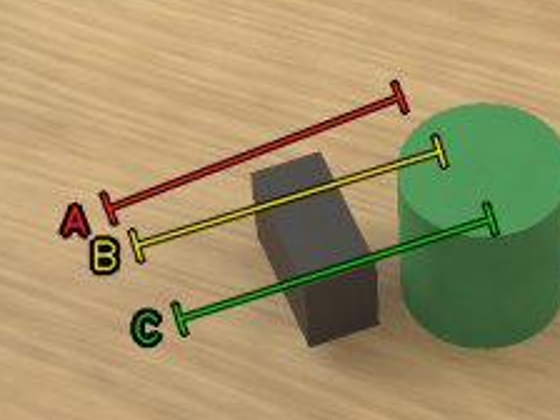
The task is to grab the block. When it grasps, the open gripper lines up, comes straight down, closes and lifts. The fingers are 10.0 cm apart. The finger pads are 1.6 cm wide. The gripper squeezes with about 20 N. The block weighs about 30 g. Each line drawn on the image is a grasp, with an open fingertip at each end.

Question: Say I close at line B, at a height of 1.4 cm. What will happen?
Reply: It's held firmly, and lifts cleanly.
